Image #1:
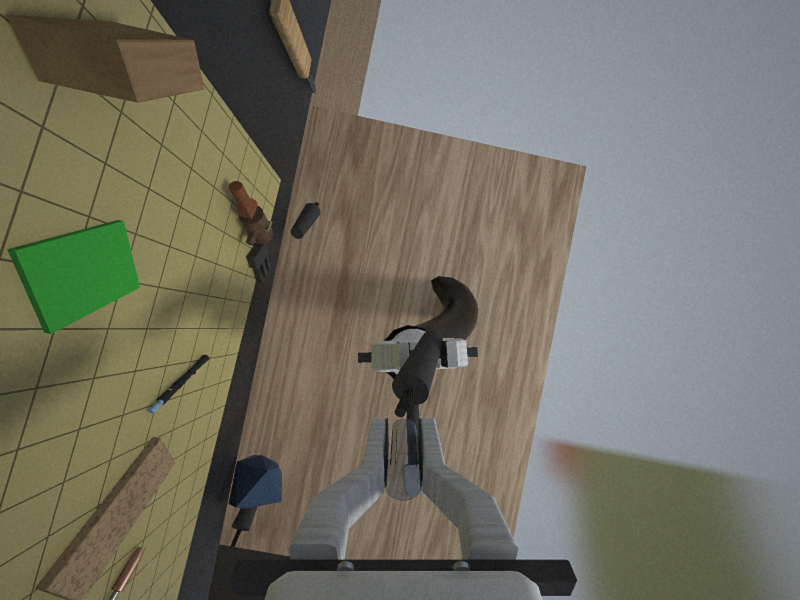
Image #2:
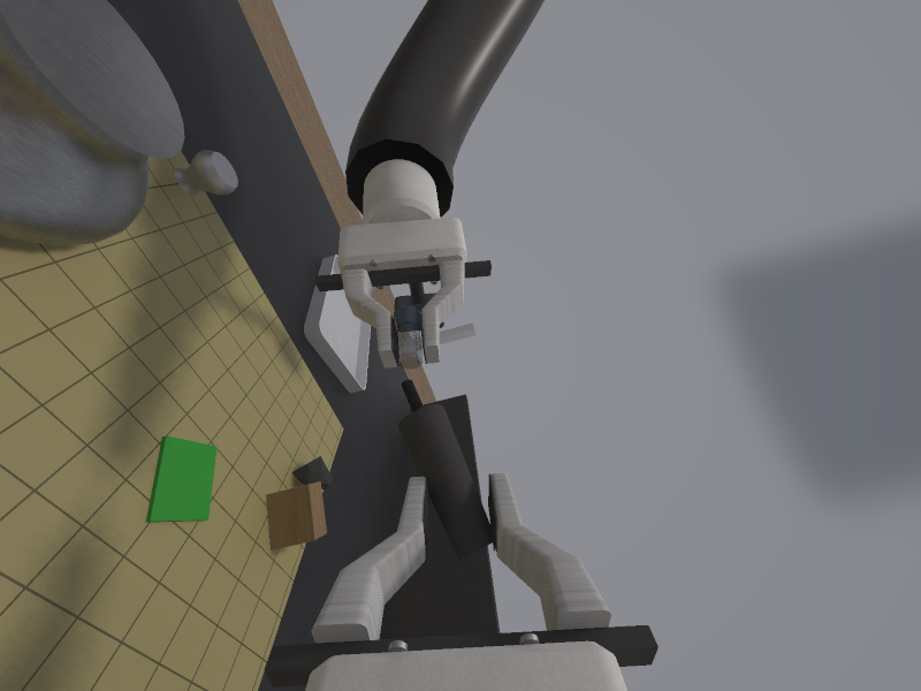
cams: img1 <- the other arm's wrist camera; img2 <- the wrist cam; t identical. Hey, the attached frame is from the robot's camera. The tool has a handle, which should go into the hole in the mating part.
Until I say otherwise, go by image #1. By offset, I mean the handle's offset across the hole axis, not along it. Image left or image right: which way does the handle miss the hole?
Image left
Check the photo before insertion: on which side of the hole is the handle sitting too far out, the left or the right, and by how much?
The left, 2.7 mm
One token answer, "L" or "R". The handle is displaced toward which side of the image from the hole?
L
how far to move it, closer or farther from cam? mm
closer, 2.0 mm
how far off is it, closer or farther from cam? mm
farther, 2.0 mm
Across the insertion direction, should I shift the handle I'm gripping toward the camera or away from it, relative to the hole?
I should shift it toward the camera.
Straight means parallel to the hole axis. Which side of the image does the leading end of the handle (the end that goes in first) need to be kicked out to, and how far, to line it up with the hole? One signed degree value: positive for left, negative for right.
-17°
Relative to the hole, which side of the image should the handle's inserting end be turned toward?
Right
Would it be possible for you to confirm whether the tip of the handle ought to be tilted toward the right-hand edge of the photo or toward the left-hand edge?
It ought to be tilted toward the right-hand edge.
